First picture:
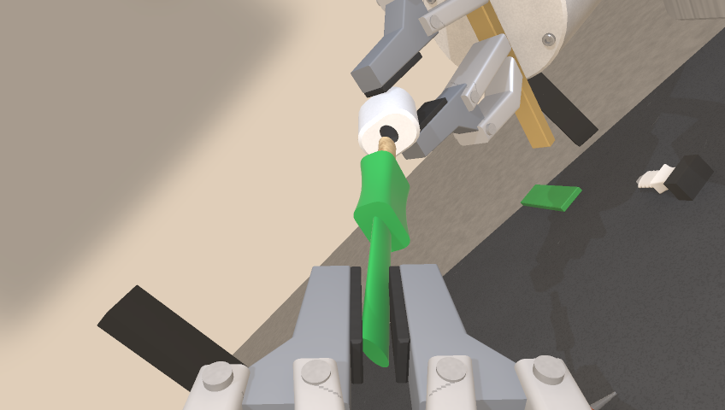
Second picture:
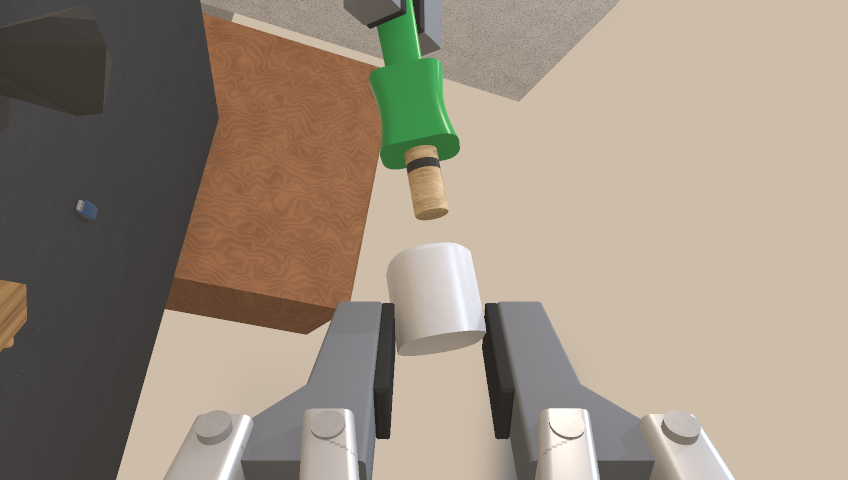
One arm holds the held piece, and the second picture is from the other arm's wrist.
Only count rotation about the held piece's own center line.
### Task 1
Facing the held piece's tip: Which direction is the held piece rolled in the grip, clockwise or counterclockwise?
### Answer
Clockwise

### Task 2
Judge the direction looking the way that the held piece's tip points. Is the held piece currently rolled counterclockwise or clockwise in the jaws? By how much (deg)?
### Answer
26° counterclockwise

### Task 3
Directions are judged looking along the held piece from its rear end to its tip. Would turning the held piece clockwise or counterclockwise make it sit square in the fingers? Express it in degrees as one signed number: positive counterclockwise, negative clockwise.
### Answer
-26
